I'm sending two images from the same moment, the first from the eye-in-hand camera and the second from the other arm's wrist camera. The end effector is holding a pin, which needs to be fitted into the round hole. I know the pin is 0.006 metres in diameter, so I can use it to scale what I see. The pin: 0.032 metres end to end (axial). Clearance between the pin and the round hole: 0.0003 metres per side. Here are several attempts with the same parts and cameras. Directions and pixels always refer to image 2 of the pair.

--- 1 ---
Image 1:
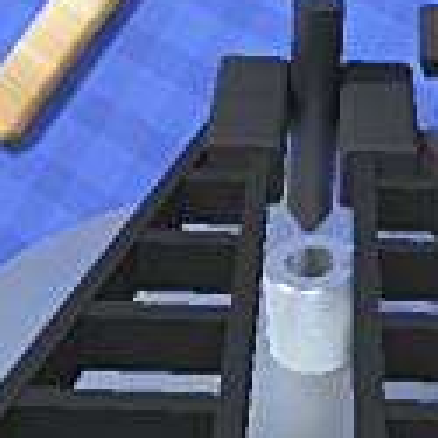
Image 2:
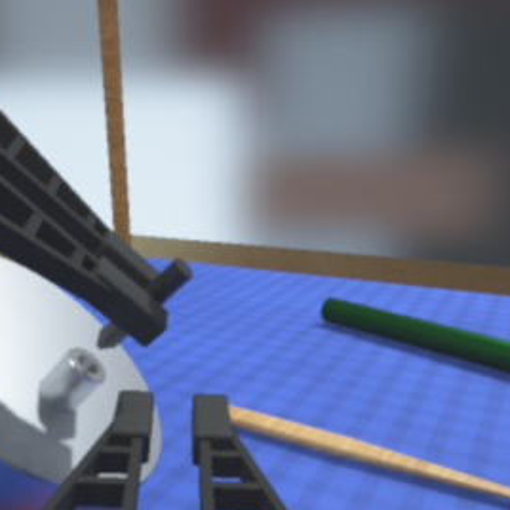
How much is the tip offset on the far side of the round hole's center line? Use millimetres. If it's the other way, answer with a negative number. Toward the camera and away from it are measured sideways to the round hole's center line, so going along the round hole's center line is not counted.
-0.4
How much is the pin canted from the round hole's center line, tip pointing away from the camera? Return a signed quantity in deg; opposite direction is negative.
3
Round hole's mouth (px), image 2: (88, 364)

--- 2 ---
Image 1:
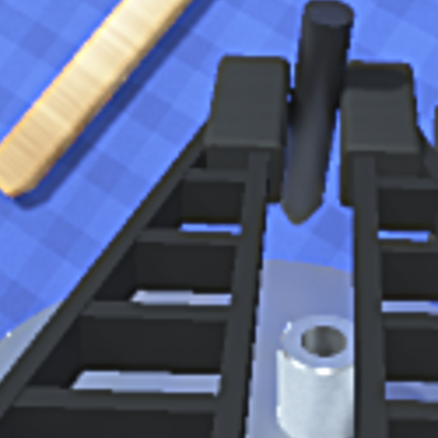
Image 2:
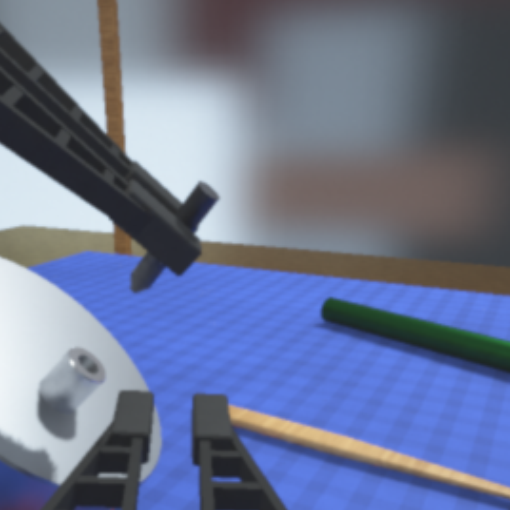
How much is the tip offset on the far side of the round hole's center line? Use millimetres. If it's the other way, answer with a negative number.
3.2
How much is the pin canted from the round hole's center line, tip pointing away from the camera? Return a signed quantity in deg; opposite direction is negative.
7
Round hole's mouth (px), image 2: (88, 364)

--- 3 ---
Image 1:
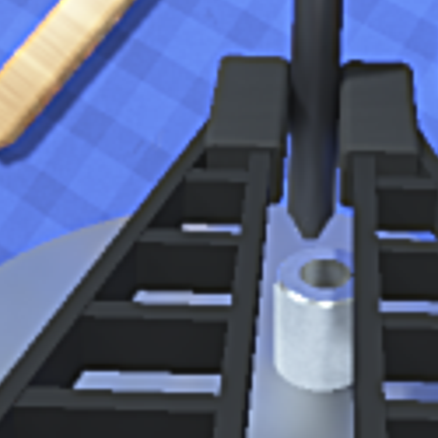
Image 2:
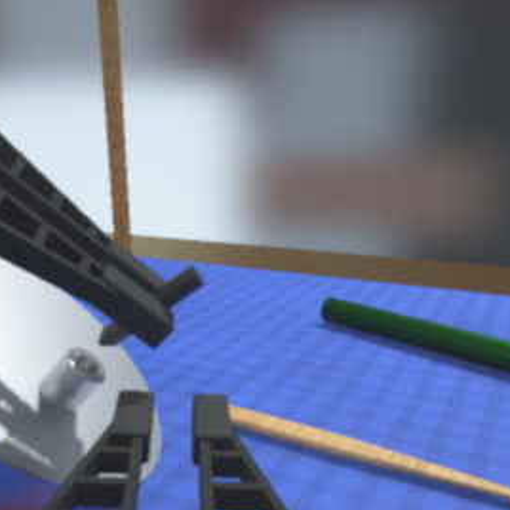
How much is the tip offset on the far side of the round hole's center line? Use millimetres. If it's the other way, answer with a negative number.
1.7
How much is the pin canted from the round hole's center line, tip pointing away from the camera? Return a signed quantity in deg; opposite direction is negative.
-3
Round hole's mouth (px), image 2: (88, 364)

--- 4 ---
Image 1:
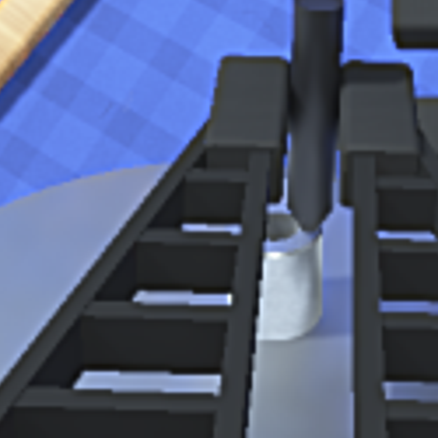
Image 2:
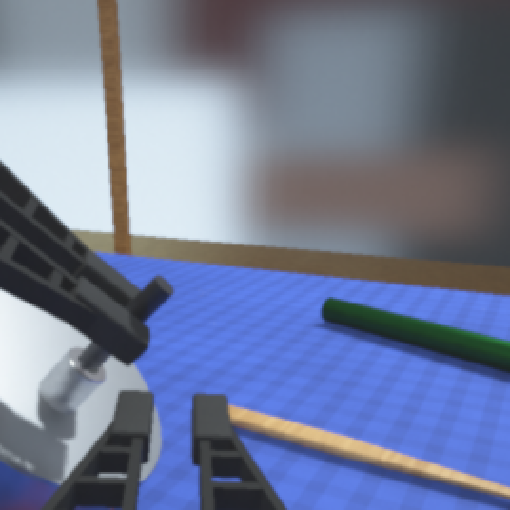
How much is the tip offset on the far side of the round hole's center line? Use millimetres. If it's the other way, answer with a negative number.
-4.9
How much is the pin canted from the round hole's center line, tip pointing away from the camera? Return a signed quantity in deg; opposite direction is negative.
2
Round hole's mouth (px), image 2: (88, 364)

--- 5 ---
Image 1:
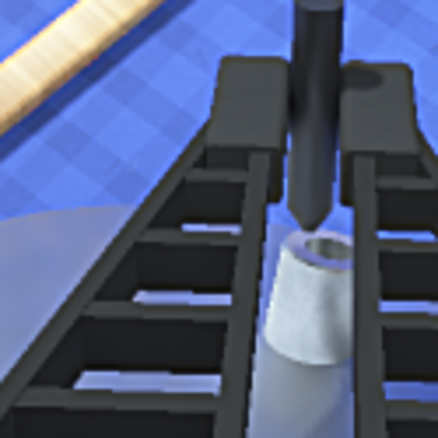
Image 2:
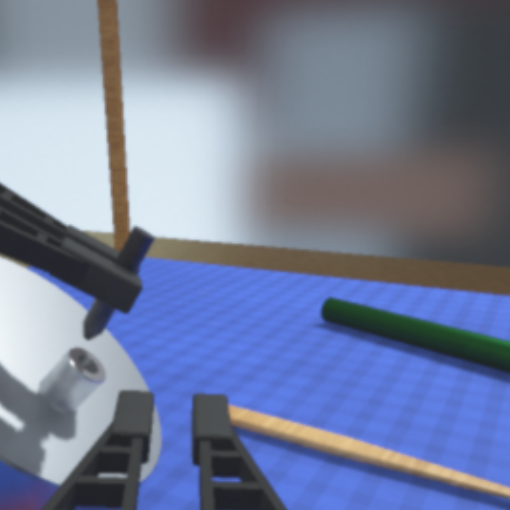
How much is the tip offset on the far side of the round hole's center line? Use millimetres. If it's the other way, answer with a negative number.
2.4
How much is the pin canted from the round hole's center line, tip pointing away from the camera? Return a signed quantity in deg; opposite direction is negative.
-6
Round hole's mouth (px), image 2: (88, 364)

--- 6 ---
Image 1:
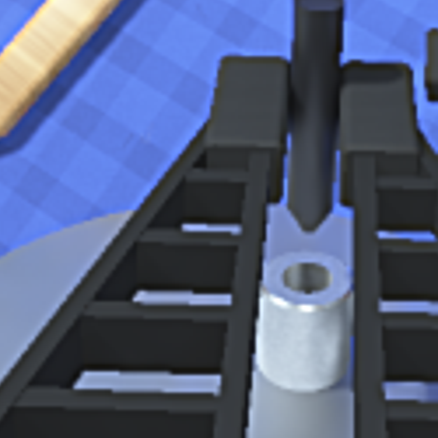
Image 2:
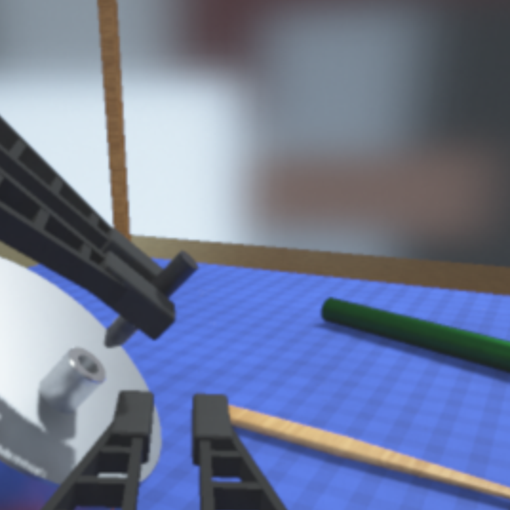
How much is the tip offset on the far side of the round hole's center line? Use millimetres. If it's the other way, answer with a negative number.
0.0
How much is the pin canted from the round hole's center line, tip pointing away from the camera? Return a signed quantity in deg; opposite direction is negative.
0
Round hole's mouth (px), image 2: (88, 364)
